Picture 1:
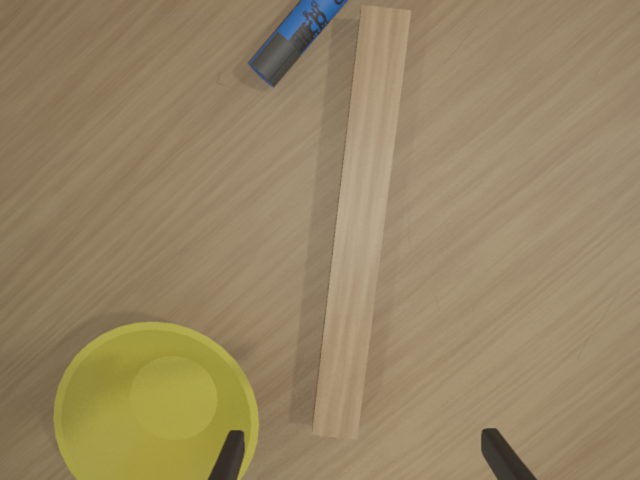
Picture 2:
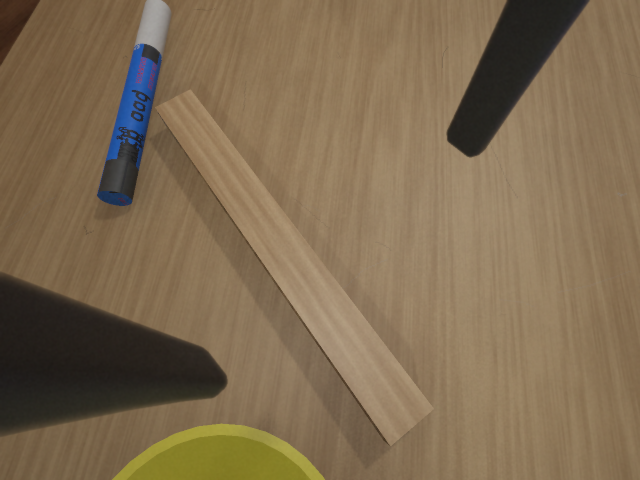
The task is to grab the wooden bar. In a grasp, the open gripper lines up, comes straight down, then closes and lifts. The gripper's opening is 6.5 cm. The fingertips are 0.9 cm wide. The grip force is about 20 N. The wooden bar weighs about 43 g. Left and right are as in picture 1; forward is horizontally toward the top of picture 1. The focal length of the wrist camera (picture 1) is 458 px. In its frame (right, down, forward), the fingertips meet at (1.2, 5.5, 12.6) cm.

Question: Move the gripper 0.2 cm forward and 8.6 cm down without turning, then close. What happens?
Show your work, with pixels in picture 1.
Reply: Open fingertips: (275, 338) and (416, 337)
Their height above the table: 2.1 cm
Way in: clear.
Between the pads: nothing. They close 0.4 cm short of it.
Answer: The fingers miss it, and close on air.
